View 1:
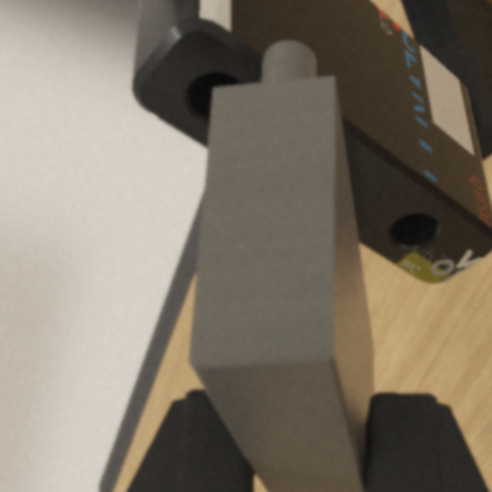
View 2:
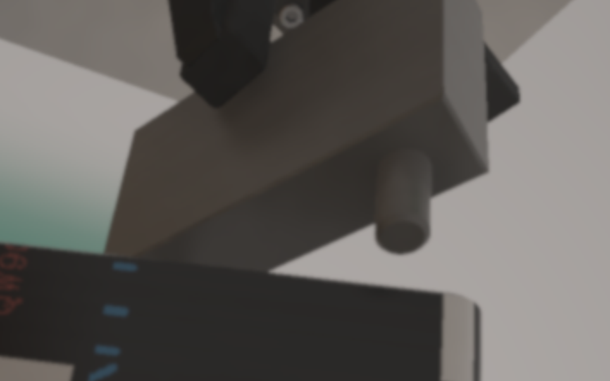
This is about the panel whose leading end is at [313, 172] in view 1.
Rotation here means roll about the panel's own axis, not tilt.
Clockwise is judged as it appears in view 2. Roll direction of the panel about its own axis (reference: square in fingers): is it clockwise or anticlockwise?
Clockwise
